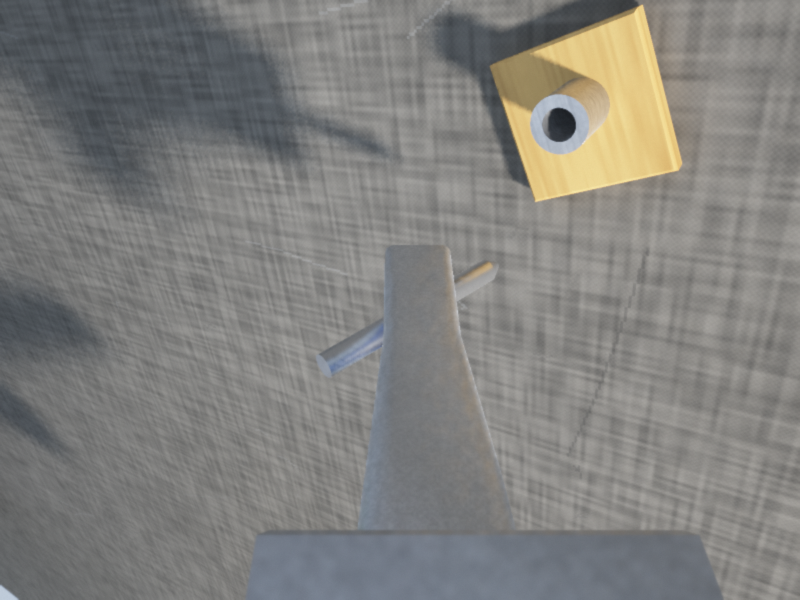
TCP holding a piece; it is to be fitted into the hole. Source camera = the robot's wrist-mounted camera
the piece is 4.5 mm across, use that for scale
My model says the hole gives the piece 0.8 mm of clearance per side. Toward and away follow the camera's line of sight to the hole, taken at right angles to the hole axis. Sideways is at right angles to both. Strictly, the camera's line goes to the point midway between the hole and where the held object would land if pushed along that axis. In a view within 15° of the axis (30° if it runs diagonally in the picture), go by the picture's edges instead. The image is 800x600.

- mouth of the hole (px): (558,125)
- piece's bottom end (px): (496,264)
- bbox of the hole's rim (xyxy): [542, 107, 576, 142]
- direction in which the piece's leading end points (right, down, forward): [0.77, -0.43, 0.47]
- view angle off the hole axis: 24°
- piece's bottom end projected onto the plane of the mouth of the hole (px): (502,258)

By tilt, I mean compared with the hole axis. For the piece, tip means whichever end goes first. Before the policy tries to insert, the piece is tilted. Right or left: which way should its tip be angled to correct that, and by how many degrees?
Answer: Left, 13 degrees

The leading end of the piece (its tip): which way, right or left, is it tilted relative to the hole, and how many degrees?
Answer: Right, 13°

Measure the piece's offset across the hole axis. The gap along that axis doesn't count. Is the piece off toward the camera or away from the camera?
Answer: away from the camera

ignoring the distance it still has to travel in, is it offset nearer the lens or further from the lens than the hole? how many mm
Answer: further from the lens, 28.0 mm

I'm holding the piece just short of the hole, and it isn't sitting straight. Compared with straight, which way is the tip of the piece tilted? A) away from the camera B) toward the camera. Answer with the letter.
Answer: B

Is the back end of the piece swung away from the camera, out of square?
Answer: Yes
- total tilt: 20°
